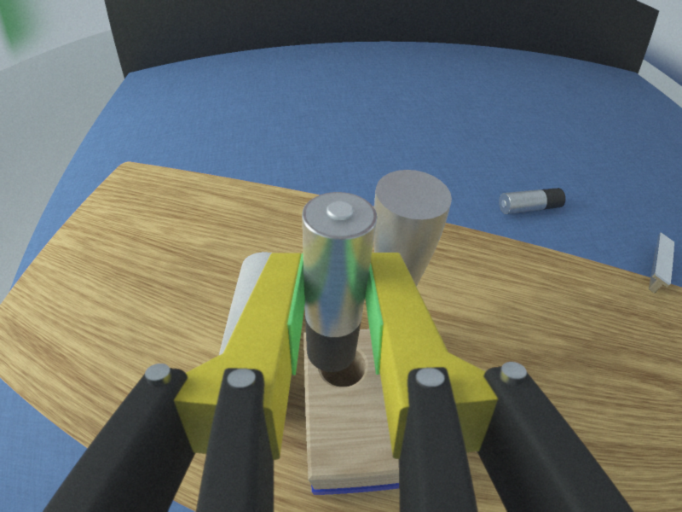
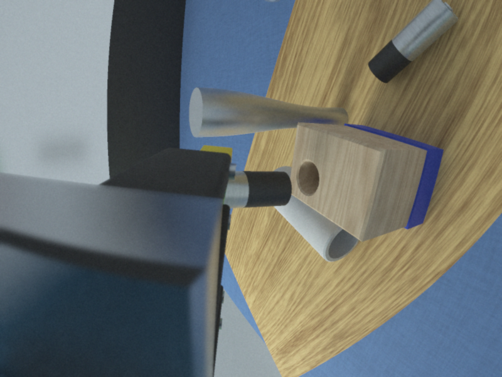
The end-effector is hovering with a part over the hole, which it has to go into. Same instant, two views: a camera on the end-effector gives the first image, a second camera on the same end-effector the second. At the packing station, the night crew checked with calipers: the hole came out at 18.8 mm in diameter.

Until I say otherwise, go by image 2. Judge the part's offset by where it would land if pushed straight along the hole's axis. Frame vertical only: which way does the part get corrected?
Toward the top
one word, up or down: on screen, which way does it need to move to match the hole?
up
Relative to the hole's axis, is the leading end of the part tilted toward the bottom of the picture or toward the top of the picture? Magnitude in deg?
down, 4 degrees
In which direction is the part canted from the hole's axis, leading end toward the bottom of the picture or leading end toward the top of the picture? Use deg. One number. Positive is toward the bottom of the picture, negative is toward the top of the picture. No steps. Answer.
4
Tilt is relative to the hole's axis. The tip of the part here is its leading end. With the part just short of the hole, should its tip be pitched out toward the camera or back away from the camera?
Back away from the camera
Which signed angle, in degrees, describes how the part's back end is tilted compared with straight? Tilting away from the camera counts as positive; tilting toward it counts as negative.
+3°
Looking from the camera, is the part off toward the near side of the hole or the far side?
Far side
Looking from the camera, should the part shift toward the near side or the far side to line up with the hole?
Near side
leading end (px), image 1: (331, 350)
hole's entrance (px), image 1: (342, 365)
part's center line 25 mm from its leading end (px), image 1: (333, 311)
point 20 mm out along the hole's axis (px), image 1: (343, 343)
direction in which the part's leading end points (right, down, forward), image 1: [-0.05, 0.70, 0.71]
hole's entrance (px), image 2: (307, 177)
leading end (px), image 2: (283, 188)
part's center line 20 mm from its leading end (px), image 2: (248, 189)
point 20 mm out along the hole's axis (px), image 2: (277, 180)
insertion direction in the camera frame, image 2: [0.89, -0.09, 0.45]
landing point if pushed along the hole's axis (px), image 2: (307, 186)
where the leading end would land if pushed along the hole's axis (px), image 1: (331, 368)
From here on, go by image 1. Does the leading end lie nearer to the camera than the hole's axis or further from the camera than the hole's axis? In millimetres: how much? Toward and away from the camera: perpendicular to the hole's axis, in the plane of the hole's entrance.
nearer, 1.4 mm
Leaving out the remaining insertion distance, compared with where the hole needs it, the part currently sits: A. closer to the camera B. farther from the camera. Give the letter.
A
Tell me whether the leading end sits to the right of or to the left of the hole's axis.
left
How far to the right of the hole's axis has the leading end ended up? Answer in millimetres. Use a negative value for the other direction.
-4.5
